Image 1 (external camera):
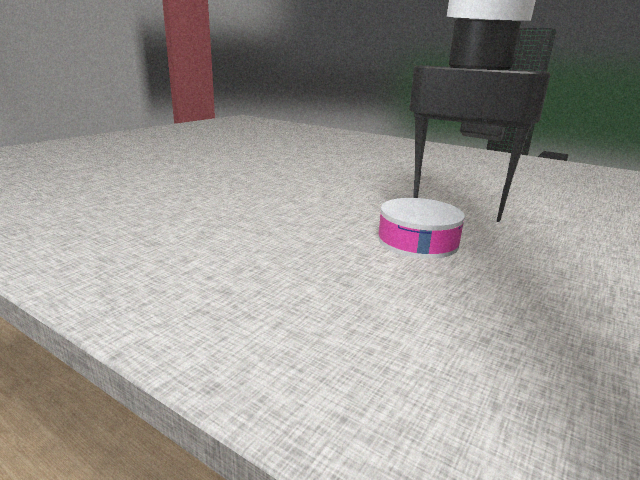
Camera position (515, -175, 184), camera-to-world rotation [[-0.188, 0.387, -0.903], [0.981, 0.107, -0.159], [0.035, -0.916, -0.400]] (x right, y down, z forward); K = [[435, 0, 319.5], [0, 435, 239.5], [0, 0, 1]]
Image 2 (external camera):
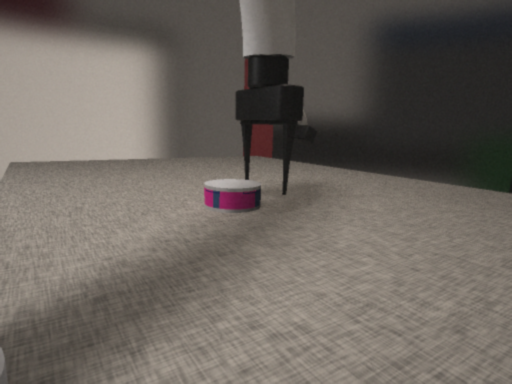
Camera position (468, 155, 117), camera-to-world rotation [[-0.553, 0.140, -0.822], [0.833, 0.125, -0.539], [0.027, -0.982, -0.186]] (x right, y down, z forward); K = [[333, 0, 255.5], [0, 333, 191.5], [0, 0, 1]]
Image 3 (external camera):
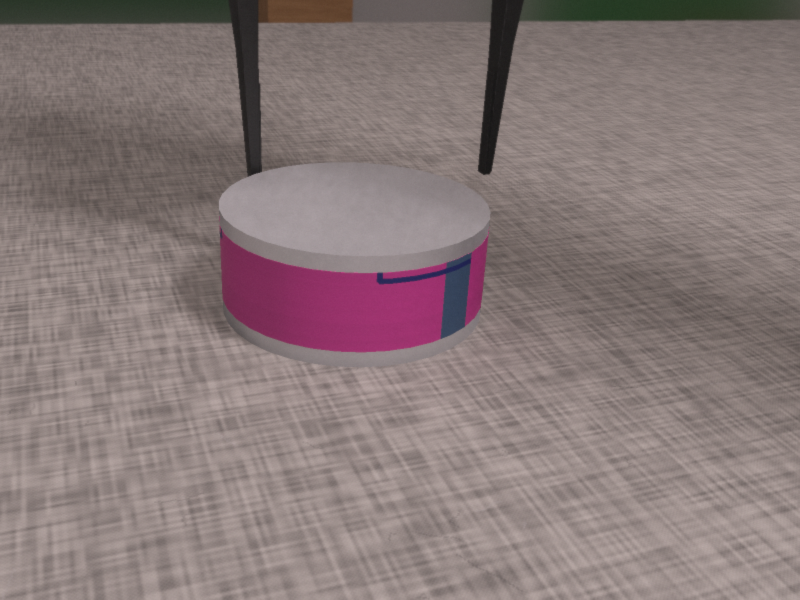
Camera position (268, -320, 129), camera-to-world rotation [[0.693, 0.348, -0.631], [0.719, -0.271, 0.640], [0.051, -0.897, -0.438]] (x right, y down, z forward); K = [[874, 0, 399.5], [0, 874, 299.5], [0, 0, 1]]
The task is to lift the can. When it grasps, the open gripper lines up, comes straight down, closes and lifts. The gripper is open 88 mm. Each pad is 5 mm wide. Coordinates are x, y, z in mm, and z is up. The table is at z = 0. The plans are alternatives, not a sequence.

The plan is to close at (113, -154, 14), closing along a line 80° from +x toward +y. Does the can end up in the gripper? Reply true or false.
false

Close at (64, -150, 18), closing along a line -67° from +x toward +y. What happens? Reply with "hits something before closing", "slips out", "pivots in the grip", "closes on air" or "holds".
holds

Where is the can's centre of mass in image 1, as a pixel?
(420, 226)
